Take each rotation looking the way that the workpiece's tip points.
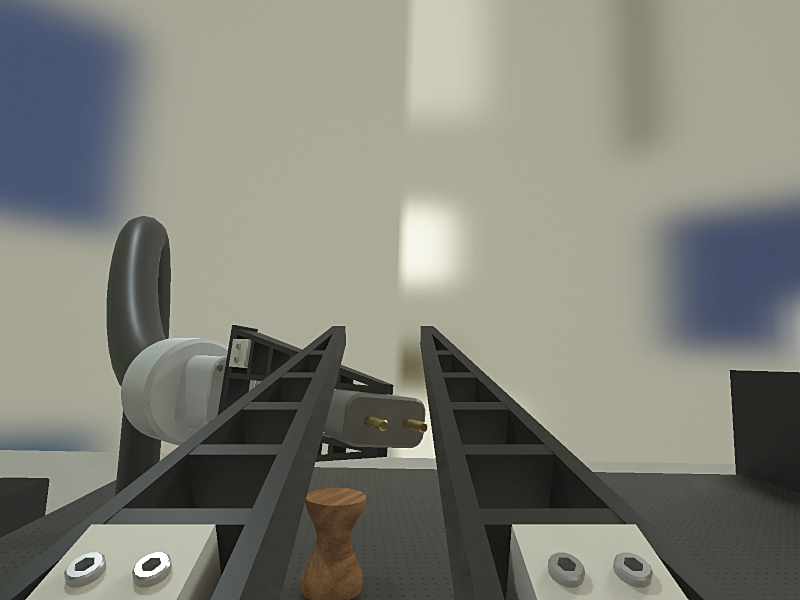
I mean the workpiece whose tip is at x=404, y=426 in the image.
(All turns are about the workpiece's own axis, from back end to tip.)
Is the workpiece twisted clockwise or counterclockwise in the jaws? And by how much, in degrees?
0 degrees
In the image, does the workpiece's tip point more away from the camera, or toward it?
toward
